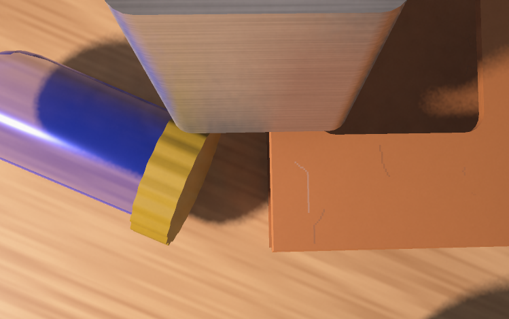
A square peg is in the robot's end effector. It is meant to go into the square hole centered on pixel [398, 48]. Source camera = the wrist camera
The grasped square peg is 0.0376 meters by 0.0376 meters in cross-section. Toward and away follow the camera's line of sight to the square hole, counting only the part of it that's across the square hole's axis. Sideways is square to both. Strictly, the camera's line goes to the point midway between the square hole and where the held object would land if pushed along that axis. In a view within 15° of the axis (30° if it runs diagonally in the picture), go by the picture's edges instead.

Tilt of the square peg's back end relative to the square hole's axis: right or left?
Left

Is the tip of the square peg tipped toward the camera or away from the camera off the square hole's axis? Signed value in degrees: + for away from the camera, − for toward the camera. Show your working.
If it were straight, the square peg would be seen about 16° from end-on
It's seen about 21° from end-on
Its back end leans 21 - 16 = 5° away from the camera, so its tip points toward the camera
So: -5

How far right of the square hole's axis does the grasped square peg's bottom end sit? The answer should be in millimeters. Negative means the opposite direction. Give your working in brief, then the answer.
Tip at [258, 47], square hole at [398, 48]
Gap along the axis ≈ 3.2 mm
Pushed straight in, it lands at [258, 52]
Its miss has a component of 127.6 px left
Scale that way ≈ 4.44 px/mm
Offset = 127.6 / 4.44 = 28.7 mm
So: -28.7

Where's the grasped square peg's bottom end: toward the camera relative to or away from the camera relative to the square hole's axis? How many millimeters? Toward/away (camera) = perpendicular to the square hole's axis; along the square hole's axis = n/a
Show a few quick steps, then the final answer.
Tip at [258, 47], square hole at [398, 48]
Gap along the axis ≈ 3.2 mm
Pushed straight in, it lands at [258, 52]
Its miss has a component of 57.2 px toward the camera
Scale that way ≈ 4.38 px/mm
Offset = 57.2 / 4.38 = 13.1 mm
So: 13.1 mm toward

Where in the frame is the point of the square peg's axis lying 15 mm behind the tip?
[258, 19]

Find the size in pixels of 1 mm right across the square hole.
4.4

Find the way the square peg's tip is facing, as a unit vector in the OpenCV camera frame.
[-0.04, 0.12, 0.99]
